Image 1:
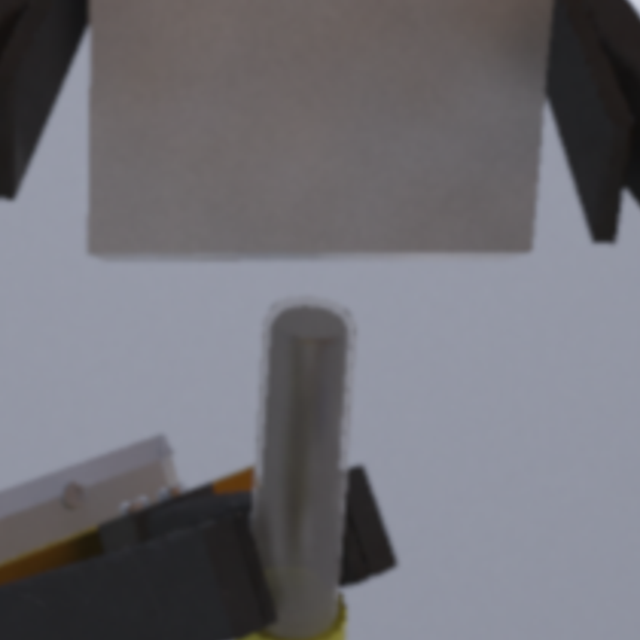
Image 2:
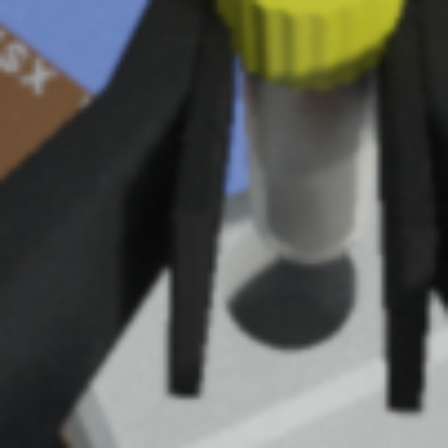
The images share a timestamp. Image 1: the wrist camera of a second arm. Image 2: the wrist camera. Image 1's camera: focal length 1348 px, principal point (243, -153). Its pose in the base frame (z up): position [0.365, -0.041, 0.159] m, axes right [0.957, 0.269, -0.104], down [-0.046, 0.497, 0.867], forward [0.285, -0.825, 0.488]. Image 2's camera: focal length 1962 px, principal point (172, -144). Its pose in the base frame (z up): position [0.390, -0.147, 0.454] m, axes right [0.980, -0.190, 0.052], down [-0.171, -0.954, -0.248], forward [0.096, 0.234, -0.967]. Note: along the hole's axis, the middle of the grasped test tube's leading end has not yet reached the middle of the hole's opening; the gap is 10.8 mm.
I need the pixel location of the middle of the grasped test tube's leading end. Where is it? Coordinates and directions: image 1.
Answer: (310, 316)

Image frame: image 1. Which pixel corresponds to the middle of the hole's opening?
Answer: (289, 221)

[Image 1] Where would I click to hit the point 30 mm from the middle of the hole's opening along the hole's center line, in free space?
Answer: (278, 458)

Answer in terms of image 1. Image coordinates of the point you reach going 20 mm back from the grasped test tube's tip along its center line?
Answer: (300, 476)

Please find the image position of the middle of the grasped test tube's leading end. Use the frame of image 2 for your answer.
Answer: (310, 210)

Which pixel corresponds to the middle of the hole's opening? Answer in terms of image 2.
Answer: (289, 283)

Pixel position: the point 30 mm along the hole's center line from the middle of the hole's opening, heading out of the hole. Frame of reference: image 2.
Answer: (296, 150)

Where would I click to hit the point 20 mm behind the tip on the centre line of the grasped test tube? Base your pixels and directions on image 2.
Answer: (309, 110)

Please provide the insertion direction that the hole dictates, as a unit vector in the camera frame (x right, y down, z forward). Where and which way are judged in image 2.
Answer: [0.03, 0.53, 0.85]

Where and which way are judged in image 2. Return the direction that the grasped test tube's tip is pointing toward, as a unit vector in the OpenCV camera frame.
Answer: [0.06, 0.55, 0.83]

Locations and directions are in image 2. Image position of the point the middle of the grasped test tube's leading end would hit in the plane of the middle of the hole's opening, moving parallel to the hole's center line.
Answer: (307, 255)

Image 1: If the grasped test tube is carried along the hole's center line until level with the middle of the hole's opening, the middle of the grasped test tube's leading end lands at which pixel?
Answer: (314, 228)

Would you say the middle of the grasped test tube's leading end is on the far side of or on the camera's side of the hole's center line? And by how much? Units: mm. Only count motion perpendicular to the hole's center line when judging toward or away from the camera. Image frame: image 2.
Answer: 2.9 mm to the far side

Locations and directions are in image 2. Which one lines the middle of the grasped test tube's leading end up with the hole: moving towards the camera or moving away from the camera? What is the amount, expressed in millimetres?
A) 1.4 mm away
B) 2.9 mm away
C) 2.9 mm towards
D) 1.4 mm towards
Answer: C

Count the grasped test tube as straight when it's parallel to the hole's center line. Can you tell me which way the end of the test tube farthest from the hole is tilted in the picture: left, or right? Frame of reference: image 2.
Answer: Left

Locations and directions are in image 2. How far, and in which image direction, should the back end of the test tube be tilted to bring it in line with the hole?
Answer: 2° to the right

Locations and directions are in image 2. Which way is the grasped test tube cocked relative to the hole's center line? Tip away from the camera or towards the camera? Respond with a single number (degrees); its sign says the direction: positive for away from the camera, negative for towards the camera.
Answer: -1

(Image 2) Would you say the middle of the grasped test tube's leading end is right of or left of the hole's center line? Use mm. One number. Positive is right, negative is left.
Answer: 1.5

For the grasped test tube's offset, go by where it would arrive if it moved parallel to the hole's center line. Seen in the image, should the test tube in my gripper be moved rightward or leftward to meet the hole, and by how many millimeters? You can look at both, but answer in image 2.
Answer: Leftward, 1.5 mm

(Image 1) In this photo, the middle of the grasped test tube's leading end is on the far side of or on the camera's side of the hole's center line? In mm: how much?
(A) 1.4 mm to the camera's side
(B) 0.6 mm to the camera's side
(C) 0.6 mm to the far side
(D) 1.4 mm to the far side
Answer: A

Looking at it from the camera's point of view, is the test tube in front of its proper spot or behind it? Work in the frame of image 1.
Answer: front
